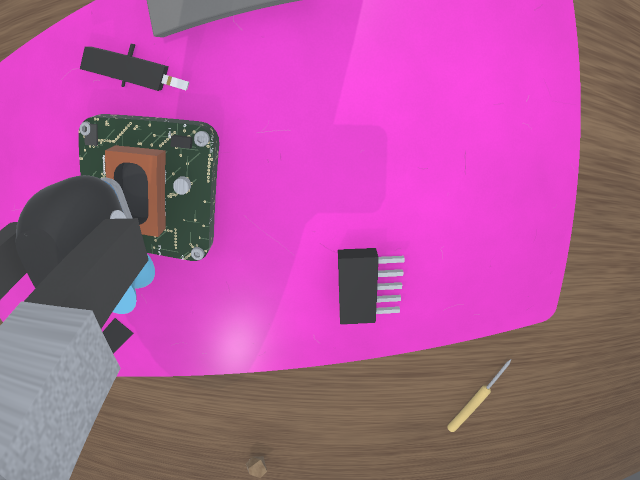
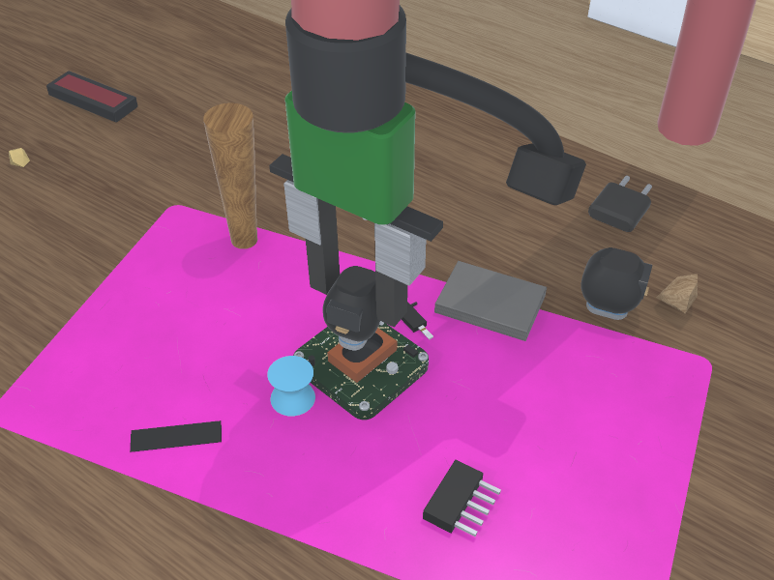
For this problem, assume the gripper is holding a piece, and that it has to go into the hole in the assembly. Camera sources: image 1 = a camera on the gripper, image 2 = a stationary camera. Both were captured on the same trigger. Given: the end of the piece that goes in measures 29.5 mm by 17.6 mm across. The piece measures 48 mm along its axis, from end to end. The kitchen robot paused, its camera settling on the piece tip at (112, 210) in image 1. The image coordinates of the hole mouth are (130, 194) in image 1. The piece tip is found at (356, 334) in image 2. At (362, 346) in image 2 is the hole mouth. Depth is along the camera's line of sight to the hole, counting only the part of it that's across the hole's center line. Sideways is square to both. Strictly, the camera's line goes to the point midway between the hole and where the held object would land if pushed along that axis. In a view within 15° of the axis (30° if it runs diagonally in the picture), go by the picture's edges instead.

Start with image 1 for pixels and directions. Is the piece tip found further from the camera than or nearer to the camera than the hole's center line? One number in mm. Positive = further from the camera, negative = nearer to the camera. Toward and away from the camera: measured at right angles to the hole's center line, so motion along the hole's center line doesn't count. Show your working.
Image 1: tip at (112, 210), hole at (130, 194)
Image 2: tip at (356, 334), hole at (362, 346)
Let g be the gap along the axis, d the offset away from image 1's camera, and s the offset downward in image 1
s ≈ 0.3 mm
In image 1 it looks 10.3 mm out along the axis: 0.59 g + 0.81 d = 10.3
In image 2 it looks -3.8 mm across the axis (right is positive): -1.0 d - 0.09 s = -3.8
Solving: g = 12.3 mm, d = 3.8 mm
Answer: 3.8

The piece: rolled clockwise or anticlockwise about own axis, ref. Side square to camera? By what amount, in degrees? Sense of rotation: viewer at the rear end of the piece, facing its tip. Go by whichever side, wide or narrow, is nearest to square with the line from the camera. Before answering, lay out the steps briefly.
Across its tip, its midline runs from (101, 179) to (124, 239)
Square to the camera, that would run from (95, 183) to (131, 236)
So it's rolled about 17° clockwise
Answer: 17 degrees clockwise

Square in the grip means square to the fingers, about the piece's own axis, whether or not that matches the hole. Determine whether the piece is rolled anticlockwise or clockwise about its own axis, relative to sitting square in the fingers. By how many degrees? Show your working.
Across its tip, its midline runs from (101, 179) to (124, 239)
Square in the fingers, that would run from (106, 178) to (119, 239)
So it's rolled about 10° anticlockwise
Answer: 10 degrees anticlockwise

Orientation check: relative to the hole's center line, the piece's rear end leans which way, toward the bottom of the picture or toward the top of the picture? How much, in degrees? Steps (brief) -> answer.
Tip at (112, 210)
30 mm back along its center line: (73, 241)
If it were straight, that would be at (73, 243)
The difference has a component of 2.0 px toward the top of the picture
At about 2.73 px/mm, that's 2.0 / 2.73 = 0.7 mm
Its rear end leans asin(0.7 / 30) = 1° that way, so its tip points toward the bottom of the picture
Answer: 1 degree up

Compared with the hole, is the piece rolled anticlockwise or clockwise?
anticlockwise

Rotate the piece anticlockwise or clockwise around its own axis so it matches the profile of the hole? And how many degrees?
21 degrees clockwise

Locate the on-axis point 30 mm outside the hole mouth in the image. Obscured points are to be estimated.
(95, 223)

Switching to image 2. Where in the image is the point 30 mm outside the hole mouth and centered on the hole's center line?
(362, 315)

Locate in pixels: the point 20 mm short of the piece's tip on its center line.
(356, 312)

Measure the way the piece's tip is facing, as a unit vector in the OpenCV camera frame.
[-0.03, 0.71, 0.70]

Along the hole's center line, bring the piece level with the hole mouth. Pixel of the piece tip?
(356, 346)

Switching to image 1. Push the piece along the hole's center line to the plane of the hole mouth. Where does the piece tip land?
(126, 199)
